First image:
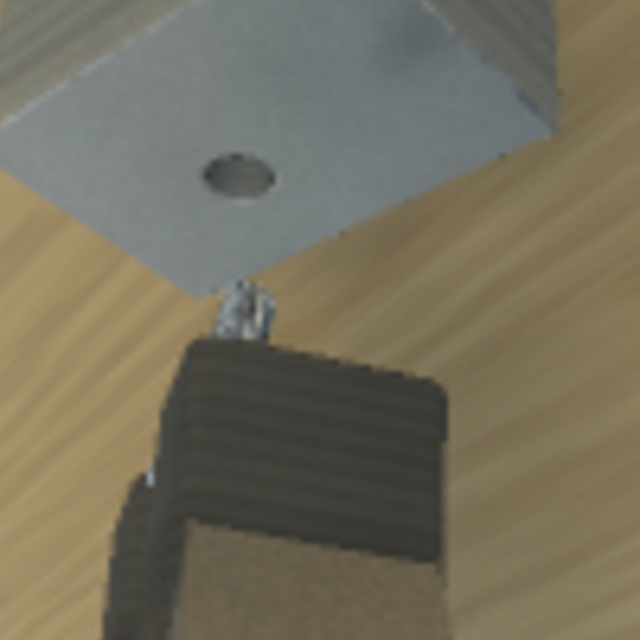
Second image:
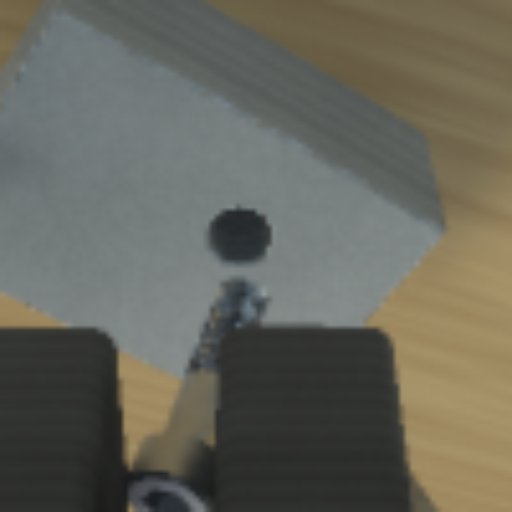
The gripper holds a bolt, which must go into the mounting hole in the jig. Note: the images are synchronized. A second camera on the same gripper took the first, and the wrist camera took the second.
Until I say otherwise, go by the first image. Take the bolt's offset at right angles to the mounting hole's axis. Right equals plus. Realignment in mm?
-2 mm
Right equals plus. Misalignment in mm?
2 mm
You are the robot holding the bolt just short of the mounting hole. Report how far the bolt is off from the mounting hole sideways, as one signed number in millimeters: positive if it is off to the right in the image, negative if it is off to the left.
+2 mm
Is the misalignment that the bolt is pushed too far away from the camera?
Yes
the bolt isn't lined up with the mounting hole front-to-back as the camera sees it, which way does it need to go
forward, toward the camera
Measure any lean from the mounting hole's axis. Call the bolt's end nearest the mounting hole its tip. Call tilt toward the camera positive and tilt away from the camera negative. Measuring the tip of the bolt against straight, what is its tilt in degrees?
-16°
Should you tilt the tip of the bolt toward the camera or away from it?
toward
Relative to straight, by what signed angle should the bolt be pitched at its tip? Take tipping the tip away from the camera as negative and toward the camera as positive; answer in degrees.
+16°
